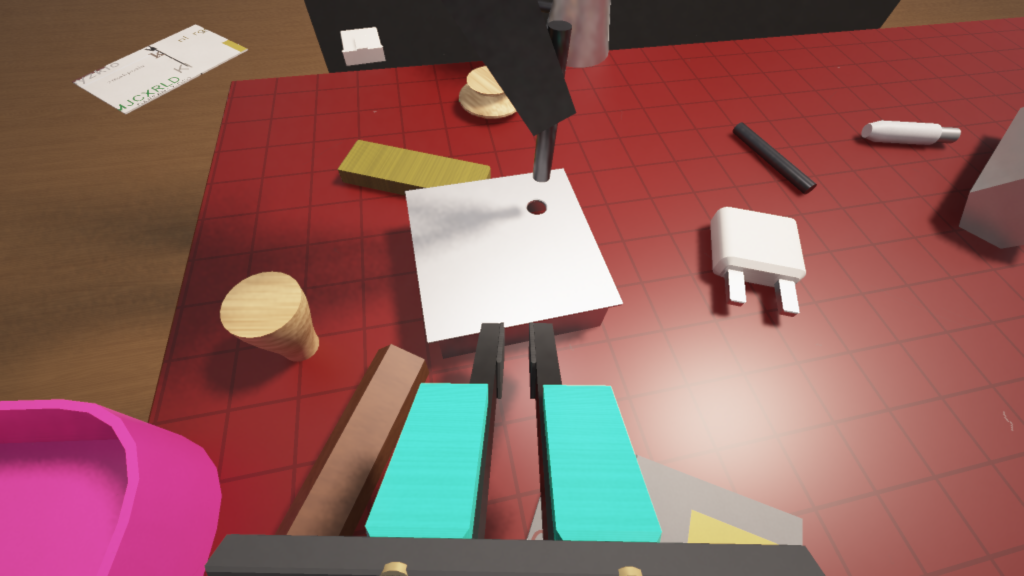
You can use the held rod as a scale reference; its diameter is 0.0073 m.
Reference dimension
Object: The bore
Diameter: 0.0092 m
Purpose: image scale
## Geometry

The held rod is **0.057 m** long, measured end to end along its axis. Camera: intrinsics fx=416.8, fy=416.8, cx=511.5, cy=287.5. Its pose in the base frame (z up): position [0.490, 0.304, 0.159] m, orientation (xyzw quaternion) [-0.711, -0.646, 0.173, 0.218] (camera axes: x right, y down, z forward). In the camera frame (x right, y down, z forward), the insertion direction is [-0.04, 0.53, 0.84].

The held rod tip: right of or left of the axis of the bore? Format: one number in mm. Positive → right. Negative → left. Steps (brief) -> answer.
Leading end at (541, 176), bore at (536, 206)
Gap along the axis ≈ 17.5 mm
Pushed straight in, it lands at (537, 206)
Its miss has a component of 0.9 px right
Scale that way ≈ 2.24 px/mm
Offset = 0.9 / 2.24 = 0.4 mm
Final answer: 0.4
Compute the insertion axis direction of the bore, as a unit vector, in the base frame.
[0.00, 0.00, -1.00]
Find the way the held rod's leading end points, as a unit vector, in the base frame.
[0.07, -0.02, -1.00]
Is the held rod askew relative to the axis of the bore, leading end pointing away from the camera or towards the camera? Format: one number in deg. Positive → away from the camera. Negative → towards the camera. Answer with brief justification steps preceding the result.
If it were straight, the held rod would be seen about 48° from end-on
It's seen about 52° from end-on
Its top leans 52 - 48 = 4° away from the camera, so its leading end points towards the camera
Final answer: -4
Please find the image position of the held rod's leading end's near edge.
(540, 182)
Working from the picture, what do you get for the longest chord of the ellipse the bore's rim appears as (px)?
20
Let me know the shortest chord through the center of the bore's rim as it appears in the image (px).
15
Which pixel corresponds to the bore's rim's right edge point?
(546, 207)
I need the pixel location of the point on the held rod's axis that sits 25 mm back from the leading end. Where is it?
(548, 121)
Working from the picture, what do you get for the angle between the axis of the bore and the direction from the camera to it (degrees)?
44
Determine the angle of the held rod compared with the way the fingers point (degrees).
30
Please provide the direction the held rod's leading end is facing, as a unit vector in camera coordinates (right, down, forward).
[-0.04, 0.60, 0.80]
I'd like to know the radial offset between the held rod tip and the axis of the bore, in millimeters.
0.4
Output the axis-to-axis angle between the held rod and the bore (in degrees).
4
